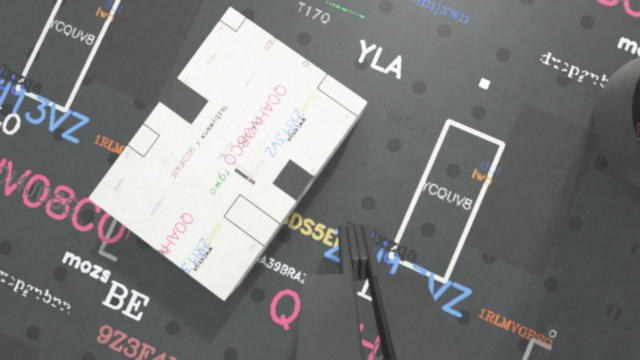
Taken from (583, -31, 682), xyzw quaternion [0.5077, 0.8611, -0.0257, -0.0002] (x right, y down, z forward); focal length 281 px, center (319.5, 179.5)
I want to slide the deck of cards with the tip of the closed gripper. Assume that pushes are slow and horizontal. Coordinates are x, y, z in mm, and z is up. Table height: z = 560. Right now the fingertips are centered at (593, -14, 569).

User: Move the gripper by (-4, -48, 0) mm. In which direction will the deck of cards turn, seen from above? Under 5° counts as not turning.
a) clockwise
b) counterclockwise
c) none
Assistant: c

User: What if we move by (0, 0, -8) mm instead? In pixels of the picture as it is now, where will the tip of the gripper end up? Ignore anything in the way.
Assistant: (351, 230)
